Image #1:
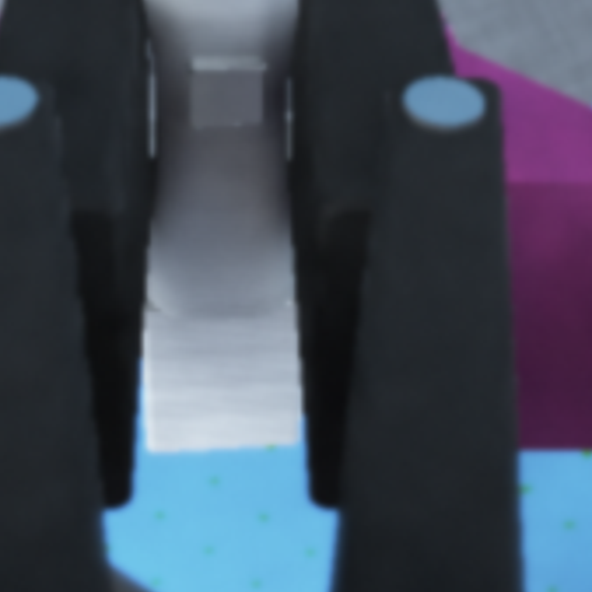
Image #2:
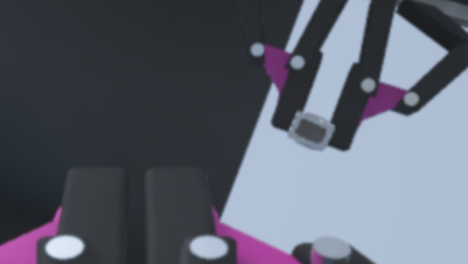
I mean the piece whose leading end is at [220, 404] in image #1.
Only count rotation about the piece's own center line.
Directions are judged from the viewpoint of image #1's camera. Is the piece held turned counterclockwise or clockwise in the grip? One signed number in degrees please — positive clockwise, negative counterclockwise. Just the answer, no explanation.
-4.0
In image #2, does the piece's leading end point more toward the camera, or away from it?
Toward
